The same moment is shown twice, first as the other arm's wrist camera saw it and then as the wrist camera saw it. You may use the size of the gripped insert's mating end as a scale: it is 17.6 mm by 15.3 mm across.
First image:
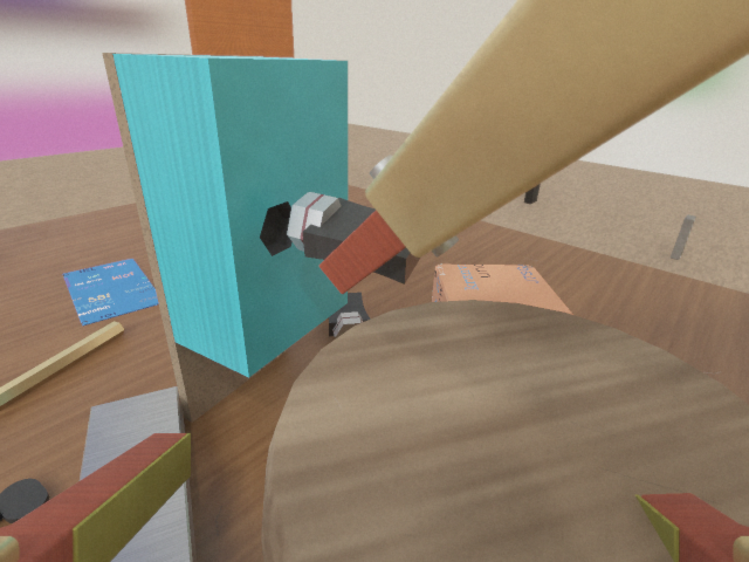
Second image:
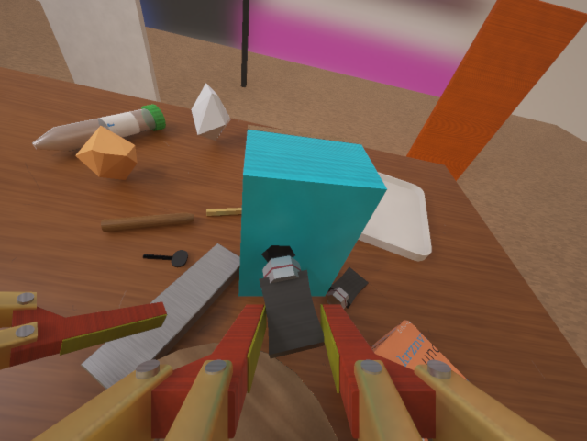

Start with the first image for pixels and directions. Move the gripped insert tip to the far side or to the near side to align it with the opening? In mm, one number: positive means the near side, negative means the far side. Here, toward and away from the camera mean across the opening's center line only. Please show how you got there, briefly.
The first image: leading end at (302, 220), opening at (279, 228)
The second image: leading end at (280, 264), opening at (278, 254)
Let g be the gap along the axis, d the offset away from the first image's camera, and s the offset downward in the first image
s ≈ -4.1 mm
In the first image it looks 5.7 mm out along the axis: 0.77 g + 0.64 d + 0.01 s = 5.7
In the second image it looks 0.8 mm across the axis (right is positive): 0.81 d - 0.58 s = 0.8
Solving: g = 9.1 mm, d = -1.9 mm
So: -1.9

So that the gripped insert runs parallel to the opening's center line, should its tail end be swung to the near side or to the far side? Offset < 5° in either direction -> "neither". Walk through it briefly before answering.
If it were straight, the gripped insert would be seen about 53° from end-on
It's seen about 61° from end-on
Its tail end leans 61 - 53 = 8° to the far side, so its leading end points to the near side
So: Near side

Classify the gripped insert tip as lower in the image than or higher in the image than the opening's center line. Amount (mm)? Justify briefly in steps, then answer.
Leading end at (302, 220), opening at (279, 228)
Gap along the axis ≈ 9.1 mm
Pushed straight in, it lands at (278, 214)
Its miss has a component of 13.1 px toward the top of the picture
Scale that way ≈ 3.23 px/mm
Offset = 13.1 / 3.23 = 4.1 mm
So: 4.1 mm higher

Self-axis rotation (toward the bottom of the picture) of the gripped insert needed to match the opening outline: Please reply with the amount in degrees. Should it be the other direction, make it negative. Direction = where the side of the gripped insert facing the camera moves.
-10
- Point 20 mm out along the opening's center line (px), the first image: (332, 242)
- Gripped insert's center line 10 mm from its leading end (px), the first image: (331, 228)
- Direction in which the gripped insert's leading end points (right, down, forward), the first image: [-0.92, -0.25, 0.30]
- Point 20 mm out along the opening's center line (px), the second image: (280, 290)
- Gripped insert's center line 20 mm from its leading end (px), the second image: (289, 306)
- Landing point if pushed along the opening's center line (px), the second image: (279, 249)

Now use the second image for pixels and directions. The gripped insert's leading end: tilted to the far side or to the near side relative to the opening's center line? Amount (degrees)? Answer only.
5° to the near side

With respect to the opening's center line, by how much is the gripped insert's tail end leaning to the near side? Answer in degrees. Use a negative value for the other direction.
-5

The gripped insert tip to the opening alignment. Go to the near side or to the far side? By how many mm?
4.4 mm to the far side

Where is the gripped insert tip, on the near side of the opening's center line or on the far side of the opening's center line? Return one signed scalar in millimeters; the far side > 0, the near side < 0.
-4.4
